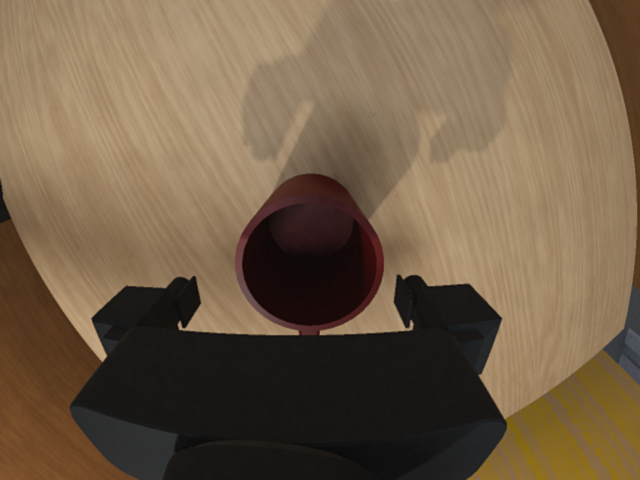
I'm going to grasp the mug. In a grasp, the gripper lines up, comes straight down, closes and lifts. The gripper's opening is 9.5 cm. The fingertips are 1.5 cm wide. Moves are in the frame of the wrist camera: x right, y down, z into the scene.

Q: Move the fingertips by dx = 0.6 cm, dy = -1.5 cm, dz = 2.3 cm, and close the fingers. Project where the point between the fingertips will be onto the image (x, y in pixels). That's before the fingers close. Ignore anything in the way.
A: (309, 256)

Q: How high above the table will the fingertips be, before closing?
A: 6.2 cm

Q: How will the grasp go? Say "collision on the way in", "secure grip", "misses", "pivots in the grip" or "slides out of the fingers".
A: secure grip

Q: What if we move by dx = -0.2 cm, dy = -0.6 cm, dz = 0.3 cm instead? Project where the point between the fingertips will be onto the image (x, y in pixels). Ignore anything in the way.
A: (289, 276)

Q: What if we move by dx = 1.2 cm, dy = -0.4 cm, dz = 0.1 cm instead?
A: (320, 281)

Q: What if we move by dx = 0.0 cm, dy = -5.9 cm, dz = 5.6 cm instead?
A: (302, 186)

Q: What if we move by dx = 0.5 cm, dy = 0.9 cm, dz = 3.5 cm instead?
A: (307, 295)
